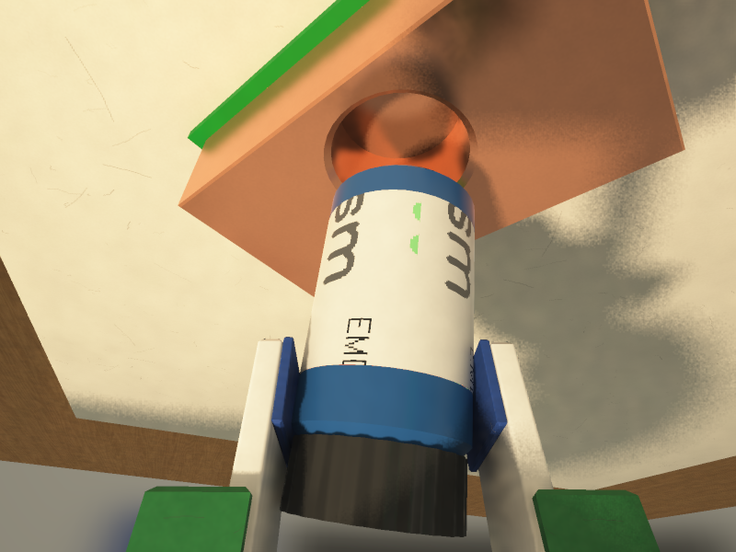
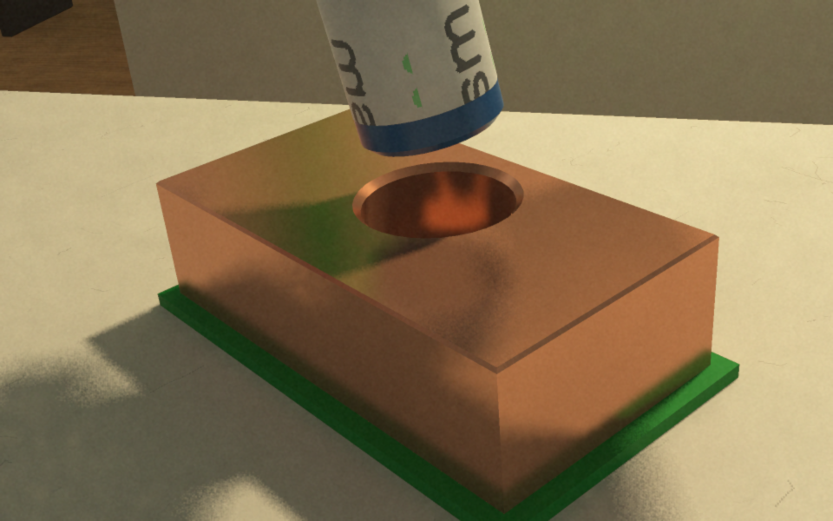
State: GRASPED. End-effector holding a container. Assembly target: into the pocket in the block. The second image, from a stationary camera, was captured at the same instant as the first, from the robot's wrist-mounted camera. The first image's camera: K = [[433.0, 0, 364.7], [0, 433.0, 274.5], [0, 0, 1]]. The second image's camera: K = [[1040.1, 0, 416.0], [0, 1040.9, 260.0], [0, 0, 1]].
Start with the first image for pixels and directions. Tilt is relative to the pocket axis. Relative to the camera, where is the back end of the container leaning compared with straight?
Away from the camera

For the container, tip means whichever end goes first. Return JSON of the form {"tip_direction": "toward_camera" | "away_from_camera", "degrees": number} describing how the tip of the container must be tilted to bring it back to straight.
{"tip_direction": "away_from_camera", "degrees": 10}

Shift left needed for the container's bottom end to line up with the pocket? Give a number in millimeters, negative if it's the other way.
+0.7

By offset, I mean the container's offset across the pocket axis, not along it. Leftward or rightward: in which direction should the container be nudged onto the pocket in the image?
Leftward

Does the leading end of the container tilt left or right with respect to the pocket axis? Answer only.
Right

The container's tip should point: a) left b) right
a
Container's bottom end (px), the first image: (403, 206)
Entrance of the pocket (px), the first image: (399, 161)
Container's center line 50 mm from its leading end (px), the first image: (382, 415)
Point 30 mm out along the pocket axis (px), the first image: (400, 244)
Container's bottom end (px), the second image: (433, 129)
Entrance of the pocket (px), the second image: (437, 197)
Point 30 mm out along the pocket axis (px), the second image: (428, 79)
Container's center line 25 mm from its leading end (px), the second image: (404, 26)
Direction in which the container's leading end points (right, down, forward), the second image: [0.26, 0.87, 0.41]
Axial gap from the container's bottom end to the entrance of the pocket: 17.8 mm
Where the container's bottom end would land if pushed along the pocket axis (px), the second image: (439, 198)
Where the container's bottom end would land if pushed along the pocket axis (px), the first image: (402, 160)

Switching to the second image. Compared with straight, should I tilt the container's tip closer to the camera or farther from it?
Farther from the camera.

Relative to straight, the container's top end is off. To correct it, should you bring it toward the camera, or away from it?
toward
